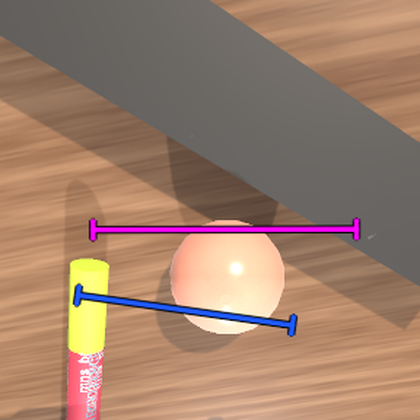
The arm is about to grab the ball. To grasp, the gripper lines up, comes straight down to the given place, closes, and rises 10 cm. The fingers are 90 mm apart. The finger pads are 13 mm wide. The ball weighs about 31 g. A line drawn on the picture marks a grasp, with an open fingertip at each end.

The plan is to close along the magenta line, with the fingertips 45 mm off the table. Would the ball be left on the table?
Yes.
